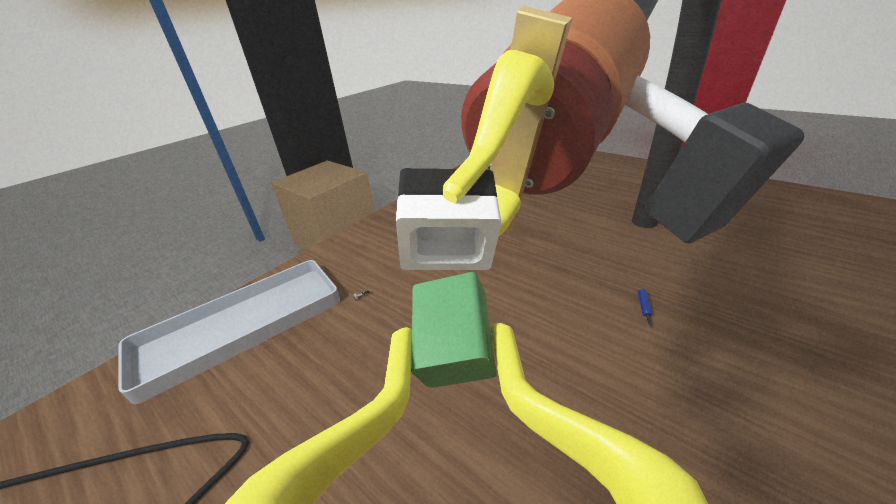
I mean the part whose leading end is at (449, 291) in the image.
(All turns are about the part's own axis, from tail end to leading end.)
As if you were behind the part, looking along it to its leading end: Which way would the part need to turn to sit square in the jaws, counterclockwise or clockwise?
clockwise
